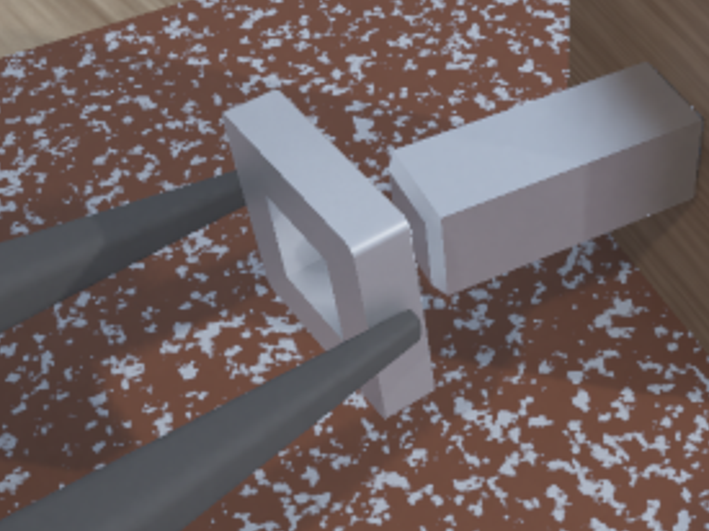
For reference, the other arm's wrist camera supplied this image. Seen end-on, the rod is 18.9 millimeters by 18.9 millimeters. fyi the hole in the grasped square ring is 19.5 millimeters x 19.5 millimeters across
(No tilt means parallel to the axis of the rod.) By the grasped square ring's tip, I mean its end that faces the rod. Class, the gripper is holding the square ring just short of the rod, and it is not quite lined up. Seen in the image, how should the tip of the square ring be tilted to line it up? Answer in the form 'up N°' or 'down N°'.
down 6.5°
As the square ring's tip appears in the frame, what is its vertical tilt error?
Tip tilted up
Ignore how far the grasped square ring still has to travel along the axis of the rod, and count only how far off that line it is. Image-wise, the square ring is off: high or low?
High
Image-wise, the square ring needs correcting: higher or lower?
Lower
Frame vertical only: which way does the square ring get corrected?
Toward the bottom
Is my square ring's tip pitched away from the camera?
Yes.
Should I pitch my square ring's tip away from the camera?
No.
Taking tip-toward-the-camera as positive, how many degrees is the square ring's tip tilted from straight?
-5.1 degrees
